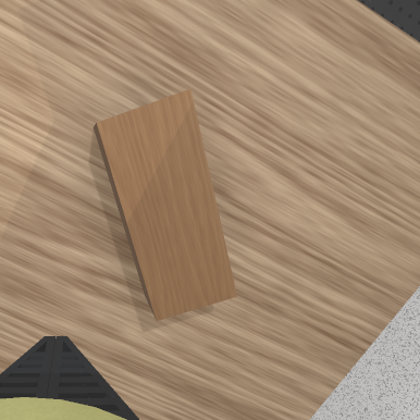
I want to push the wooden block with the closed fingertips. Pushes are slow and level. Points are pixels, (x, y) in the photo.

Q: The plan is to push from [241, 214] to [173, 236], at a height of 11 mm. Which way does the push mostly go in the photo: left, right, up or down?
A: left

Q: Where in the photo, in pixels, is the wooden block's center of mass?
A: [163, 210]

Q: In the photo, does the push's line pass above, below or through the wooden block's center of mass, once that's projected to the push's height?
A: Below it

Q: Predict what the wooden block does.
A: It slides, and turns clockwise by about 30° (seen from above).
